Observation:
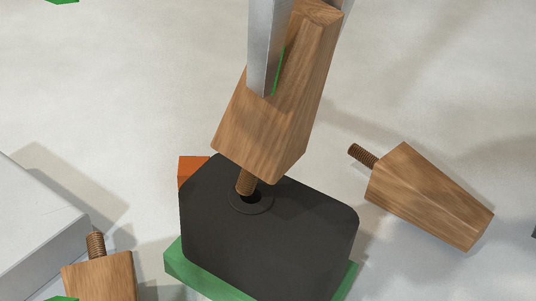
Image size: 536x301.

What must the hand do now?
Swing the gripped piece's upper end 11.7° to the left and 2.1° nearer to the camera, pivoting on its tip. Shift the gripped piece 2.9 mm to the right and 2.3 mm nearer to the camera. Then slide it straight in.
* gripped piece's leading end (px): (244, 189)
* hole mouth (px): (250, 195)
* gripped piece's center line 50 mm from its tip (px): (279, 92)
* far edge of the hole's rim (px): (251, 187)
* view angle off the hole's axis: 42.4°
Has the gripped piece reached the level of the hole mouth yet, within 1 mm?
yes
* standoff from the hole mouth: 0.9 mm
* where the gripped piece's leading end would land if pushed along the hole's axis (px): (244, 190)
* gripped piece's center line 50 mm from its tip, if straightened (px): (250, 90)
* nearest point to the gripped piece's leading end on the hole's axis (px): (251, 194)
